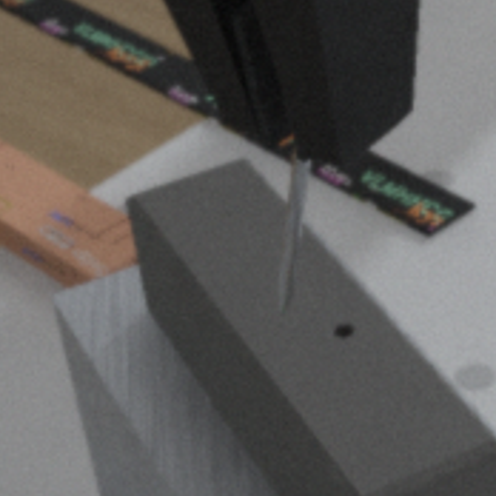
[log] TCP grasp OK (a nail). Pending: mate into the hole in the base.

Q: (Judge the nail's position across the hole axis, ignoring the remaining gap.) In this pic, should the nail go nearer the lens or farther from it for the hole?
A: Farther
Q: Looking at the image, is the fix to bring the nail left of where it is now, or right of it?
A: The fix is to bring it right.
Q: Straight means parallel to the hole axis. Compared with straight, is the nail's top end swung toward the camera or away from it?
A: The top end is swung away from the camera.
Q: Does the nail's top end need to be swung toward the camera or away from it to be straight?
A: The top end needs to be swung toward the camera.
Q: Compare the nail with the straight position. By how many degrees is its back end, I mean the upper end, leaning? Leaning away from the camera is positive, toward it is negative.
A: +5°
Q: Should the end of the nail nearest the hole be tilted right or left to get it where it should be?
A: right
